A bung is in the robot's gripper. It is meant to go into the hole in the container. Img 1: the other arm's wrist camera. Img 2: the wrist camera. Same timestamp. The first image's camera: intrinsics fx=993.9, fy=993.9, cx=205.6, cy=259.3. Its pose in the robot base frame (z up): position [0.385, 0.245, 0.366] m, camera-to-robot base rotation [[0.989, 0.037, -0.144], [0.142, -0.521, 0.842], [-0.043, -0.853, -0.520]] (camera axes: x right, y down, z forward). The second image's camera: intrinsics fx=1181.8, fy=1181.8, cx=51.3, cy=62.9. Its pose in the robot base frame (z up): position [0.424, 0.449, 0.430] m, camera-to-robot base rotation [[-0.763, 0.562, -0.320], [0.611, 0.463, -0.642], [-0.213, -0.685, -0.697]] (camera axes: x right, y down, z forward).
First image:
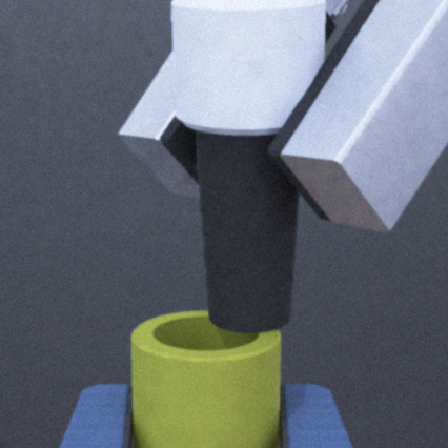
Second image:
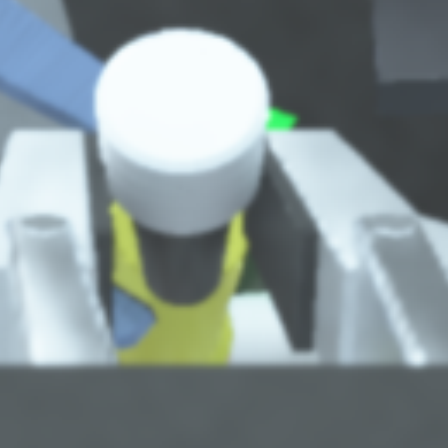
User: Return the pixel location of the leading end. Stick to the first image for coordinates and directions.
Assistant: [249, 316]

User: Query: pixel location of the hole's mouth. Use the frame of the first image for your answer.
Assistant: [206, 332]

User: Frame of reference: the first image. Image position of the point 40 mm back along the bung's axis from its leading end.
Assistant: [248, 37]

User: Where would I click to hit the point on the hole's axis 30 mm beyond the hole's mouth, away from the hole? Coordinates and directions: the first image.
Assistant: [206, 118]

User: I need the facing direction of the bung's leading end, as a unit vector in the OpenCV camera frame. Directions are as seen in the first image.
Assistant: [0.02, 0.94, 0.35]

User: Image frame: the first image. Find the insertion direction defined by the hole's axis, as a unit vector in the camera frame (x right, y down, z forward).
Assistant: [0.00, 0.97, 0.25]

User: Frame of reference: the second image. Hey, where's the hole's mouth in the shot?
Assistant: [180, 220]

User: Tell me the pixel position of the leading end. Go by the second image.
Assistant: [182, 269]

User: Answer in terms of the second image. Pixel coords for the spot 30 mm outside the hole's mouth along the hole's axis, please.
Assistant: [196, 127]

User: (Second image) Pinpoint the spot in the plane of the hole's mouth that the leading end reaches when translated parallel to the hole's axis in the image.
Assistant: [181, 271]

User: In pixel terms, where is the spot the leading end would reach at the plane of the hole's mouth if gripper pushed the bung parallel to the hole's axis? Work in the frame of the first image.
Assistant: [249, 321]

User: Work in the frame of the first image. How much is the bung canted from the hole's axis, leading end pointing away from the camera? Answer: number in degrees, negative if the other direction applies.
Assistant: 6

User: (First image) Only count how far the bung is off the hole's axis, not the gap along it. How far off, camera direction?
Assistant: 5 mm too far from the camera.

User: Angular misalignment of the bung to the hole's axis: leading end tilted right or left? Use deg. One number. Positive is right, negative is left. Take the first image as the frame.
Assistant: 1

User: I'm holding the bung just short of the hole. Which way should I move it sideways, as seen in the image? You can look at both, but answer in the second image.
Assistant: Left.

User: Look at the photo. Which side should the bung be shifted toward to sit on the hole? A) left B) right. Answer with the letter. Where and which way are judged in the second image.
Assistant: A
